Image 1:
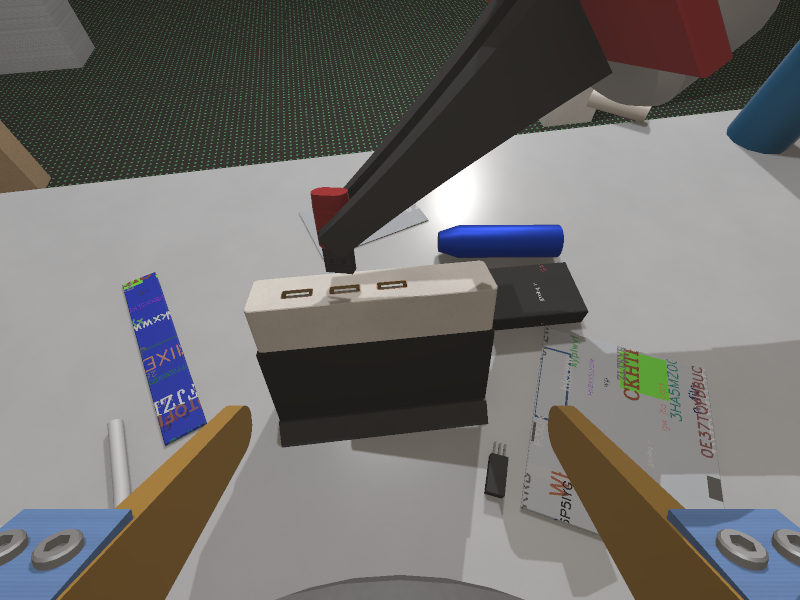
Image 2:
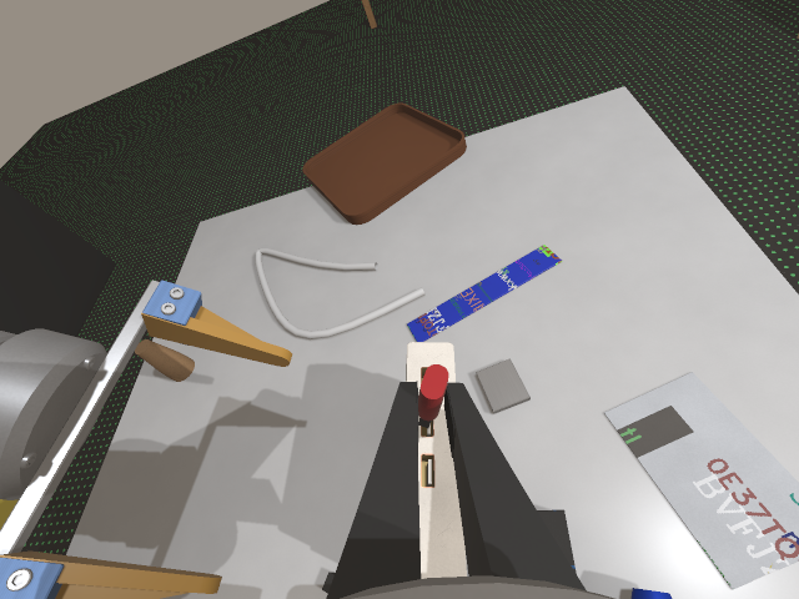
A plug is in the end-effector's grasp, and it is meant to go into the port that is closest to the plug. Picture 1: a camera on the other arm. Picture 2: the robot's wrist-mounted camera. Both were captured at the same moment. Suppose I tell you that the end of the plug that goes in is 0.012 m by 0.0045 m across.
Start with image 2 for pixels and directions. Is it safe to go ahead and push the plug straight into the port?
No. Twist the plug 19° anticlockwise, as seen from its rear end. Then push it straight in.
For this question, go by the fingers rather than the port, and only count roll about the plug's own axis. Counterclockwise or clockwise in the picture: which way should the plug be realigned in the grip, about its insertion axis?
counterclockwise
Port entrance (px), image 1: (344, 289)
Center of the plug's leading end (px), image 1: (341, 270)
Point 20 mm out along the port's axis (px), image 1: (338, 248)
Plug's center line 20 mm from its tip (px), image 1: (334, 226)
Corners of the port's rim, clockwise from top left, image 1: (330, 287), (359, 284), (359, 291), (329, 294)
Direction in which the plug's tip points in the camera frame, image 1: [0.05, 0.82, 0.58]
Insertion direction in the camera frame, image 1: [0.04, 0.80, 0.60]
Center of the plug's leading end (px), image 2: (427, 414)
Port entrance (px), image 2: (427, 422)
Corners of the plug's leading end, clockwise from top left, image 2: (427, 399), (437, 403), (428, 429), (418, 425)
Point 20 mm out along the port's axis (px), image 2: (429, 406)
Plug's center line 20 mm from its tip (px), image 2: (431, 396)
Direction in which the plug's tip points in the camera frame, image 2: [-0.03, 0.58, 0.82]
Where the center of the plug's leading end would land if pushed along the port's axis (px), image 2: (427, 421)
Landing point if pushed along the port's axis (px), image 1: (344, 289)
